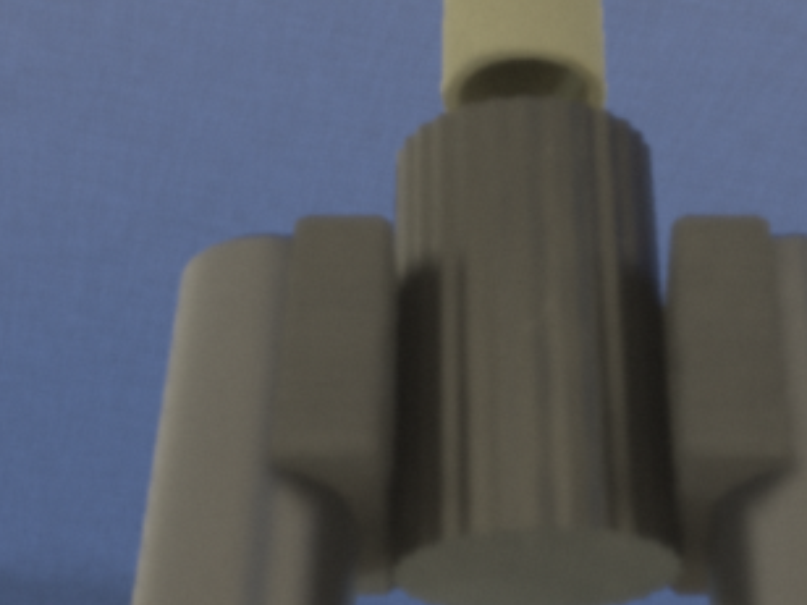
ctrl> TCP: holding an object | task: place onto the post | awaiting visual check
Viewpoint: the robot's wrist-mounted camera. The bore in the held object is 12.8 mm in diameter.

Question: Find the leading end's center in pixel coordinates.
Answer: (523, 163)
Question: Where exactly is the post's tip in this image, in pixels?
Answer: (524, 100)
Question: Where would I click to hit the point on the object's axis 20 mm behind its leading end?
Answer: (532, 423)
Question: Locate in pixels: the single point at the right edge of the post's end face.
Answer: (606, 99)
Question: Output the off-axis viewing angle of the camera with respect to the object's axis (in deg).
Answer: 60°
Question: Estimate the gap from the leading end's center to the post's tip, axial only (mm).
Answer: 6.0 mm
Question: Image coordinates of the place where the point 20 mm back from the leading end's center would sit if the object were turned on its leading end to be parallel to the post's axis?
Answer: (527, 408)
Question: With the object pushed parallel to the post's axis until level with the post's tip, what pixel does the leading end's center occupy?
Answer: (522, 99)
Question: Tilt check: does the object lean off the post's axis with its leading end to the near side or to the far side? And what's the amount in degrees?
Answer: Near side, 7°
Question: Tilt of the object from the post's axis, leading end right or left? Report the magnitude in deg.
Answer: Left, 1°
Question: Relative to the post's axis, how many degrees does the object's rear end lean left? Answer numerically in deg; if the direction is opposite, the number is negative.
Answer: -1
